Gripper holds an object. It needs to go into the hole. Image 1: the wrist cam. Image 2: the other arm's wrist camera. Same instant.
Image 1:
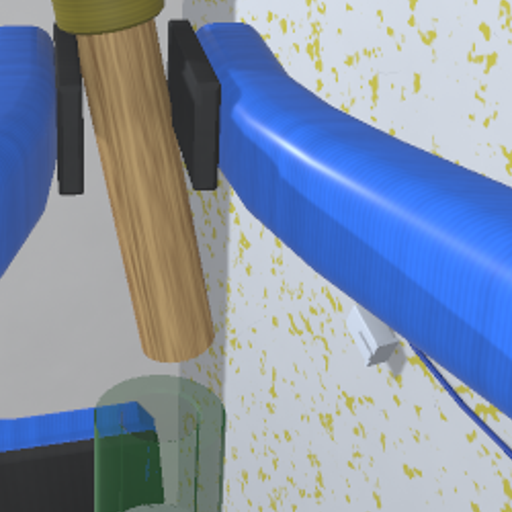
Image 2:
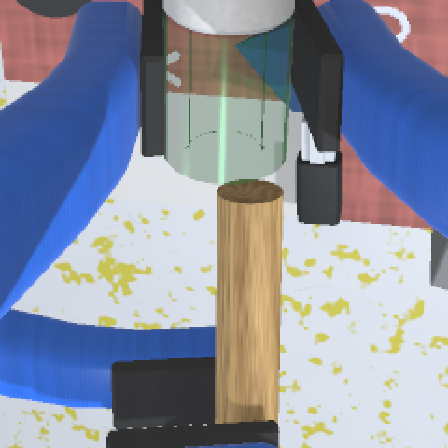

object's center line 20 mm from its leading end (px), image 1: [146, 186]
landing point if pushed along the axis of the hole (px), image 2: [251, 140]
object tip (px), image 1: [178, 339]
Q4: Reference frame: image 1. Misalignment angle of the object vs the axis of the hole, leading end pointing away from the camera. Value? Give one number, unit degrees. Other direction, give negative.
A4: 1.5
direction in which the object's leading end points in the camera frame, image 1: [0.17, 0.92, 0.34]
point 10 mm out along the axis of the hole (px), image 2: [223, 219]
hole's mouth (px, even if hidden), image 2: [225, 151]
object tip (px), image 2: [250, 191]
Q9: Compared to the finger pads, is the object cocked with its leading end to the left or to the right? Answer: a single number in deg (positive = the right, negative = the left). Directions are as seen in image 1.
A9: 11.2
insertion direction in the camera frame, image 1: [-0.02, 0.95, 0.32]
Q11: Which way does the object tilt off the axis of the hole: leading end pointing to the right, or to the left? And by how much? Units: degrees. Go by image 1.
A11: 11.1° right
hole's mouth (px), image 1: [160, 414]
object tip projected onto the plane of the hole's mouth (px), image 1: [176, 394]
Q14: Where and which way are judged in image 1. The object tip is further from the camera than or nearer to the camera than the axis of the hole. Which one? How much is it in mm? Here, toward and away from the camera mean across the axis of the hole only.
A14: 4 mm further
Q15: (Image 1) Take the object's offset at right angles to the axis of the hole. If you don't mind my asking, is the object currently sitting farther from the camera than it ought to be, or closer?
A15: farther
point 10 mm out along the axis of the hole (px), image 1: [161, 338]
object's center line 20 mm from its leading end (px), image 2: [248, 333]
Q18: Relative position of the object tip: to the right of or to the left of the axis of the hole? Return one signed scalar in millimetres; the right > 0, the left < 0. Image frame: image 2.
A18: 3
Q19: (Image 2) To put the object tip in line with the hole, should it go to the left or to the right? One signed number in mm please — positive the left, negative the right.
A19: 3
